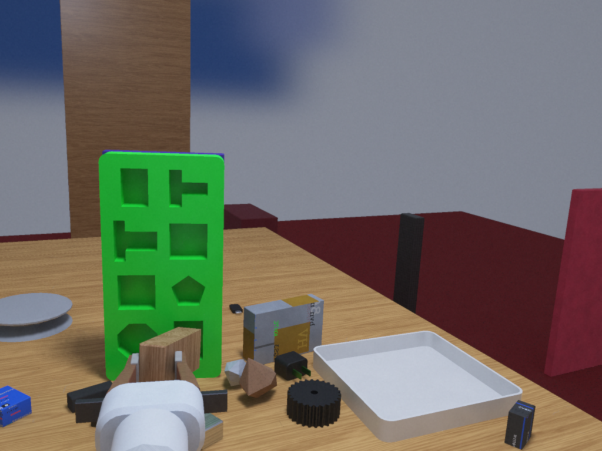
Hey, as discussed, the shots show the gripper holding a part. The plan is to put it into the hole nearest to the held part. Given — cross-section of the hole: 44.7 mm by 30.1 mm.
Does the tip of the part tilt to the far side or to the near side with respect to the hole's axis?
Far side
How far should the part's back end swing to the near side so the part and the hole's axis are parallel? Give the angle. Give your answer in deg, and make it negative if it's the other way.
-11
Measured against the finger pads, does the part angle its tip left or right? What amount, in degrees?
Right, 24 deg
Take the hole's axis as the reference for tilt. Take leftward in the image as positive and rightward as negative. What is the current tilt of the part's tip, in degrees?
-21°
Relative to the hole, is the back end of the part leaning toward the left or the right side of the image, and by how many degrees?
Toward the left side, 21 degrees
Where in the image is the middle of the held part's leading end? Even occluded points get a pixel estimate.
[189, 347]
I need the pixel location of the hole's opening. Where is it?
[188, 340]
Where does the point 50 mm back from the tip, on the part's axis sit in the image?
[168, 358]
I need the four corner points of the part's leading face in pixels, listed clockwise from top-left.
[179, 328], [200, 330], [198, 366], [177, 364]
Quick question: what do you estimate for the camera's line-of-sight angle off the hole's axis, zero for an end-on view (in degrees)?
25 deg
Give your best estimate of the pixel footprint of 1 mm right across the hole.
1.0
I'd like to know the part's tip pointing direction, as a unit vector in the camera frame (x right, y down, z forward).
[0.19, 0.01, 0.98]
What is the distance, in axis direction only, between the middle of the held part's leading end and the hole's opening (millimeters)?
16.5 mm
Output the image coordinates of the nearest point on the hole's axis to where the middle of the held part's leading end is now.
[187, 347]
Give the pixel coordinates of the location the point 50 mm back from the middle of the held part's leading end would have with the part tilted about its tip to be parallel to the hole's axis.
[186, 370]
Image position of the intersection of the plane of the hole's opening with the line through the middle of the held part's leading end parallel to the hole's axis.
[189, 340]
